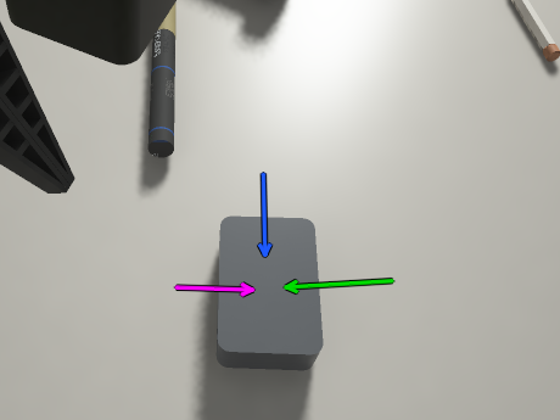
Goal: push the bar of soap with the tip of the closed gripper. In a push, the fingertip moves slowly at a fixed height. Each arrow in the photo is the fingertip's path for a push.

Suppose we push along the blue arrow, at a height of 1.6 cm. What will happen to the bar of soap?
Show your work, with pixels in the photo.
The push goes from (263, 174) to (265, 254).
In the photo, it goes mostly down.
The center of mass is at (266, 291). Projected to the push's height, it's at (267, 287).
The push's line passes through the center of mass.
Pushing down, through the center of mass, slides it with almost no turn.
Answer: It slides along with almost no turn.
